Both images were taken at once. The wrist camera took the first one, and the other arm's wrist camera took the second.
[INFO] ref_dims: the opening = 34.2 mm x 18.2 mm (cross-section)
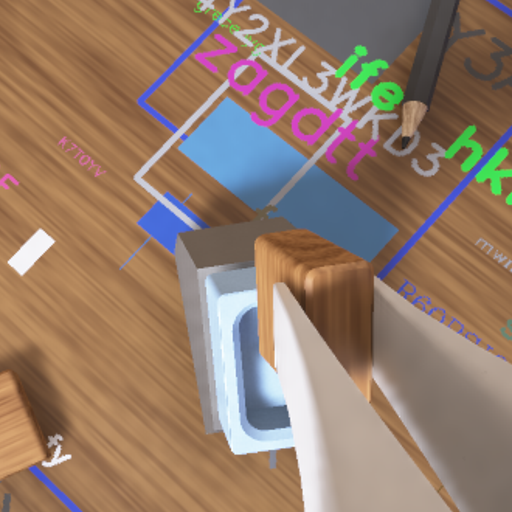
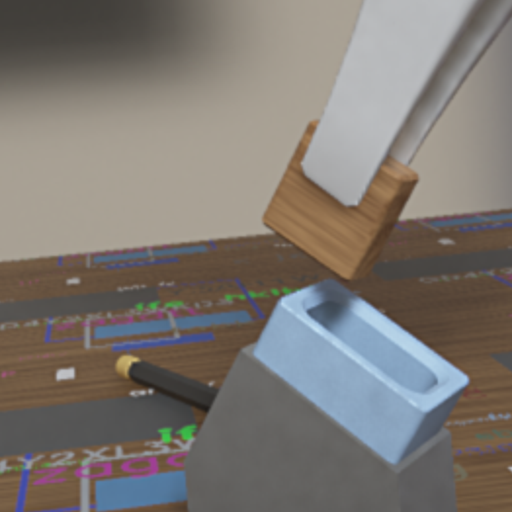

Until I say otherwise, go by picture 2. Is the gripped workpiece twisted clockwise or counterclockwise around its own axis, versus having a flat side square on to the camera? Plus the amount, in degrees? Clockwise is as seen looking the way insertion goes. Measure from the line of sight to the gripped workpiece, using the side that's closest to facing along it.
22° clockwise
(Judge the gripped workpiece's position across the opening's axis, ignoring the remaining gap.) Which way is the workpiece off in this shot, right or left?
It's off to the left.
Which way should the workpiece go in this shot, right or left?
It should go right.
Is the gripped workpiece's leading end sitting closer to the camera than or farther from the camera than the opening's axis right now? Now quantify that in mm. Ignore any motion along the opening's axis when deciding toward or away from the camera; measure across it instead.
6 mm farther
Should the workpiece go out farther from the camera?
No
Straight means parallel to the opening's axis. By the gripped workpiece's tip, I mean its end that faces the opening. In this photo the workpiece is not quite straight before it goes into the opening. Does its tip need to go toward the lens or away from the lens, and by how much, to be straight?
Away from the lens, 5°
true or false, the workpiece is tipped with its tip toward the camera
true
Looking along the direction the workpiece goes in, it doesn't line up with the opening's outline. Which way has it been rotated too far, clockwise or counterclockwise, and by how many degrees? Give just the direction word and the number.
clockwise 2
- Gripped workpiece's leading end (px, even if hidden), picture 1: [283, 294]
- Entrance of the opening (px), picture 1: [282, 371]
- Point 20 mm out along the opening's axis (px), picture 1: [307, 412]
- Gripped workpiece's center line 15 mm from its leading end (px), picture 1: [310, 316]
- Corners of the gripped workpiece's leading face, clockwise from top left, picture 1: [257, 238], [305, 231], [307, 346], [262, 353]
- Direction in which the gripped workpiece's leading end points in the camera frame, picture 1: [-0.08, -0.31, 0.95]
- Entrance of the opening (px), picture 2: [375, 339]
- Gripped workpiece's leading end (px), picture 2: [313, 250]
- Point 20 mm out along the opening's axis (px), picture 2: [412, 272]
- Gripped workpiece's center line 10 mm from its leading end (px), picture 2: [330, 215]
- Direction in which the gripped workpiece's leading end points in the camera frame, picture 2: [-0.41, 0.87, 0.26]
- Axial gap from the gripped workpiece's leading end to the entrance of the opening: 10 mm
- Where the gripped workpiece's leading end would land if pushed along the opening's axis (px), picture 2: [295, 283]
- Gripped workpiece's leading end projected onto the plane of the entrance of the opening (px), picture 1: [271, 279]
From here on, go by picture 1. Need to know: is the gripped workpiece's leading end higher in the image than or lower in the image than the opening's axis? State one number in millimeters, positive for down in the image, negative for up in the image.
-24
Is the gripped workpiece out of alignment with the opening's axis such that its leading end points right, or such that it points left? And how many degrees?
4° left
